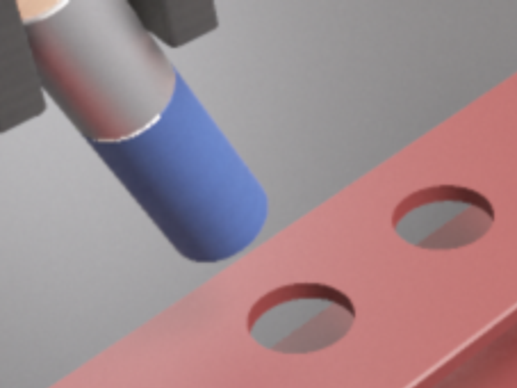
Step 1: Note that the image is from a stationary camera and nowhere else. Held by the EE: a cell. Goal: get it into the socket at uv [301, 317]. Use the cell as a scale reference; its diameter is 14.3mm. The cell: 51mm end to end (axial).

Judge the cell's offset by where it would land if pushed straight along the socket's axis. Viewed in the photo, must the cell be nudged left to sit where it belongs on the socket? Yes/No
No
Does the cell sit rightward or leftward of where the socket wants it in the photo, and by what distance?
Leftward, 8.3 mm
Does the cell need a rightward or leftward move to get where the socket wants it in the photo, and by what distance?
Rightward, 8.3 mm
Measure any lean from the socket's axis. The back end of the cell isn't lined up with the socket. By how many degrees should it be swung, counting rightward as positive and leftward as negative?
+18°
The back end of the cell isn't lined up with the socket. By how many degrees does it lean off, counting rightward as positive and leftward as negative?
-18°
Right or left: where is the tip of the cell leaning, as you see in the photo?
right
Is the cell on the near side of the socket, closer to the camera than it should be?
No
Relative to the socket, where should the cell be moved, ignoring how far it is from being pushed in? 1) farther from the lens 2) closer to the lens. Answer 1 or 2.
2
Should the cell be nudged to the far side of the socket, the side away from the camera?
No
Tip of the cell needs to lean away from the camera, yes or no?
No
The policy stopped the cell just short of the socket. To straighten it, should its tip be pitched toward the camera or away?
Its tip should be pitched toward the camera.
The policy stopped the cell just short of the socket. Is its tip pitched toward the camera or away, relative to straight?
Its tip is pitched away from the camera.
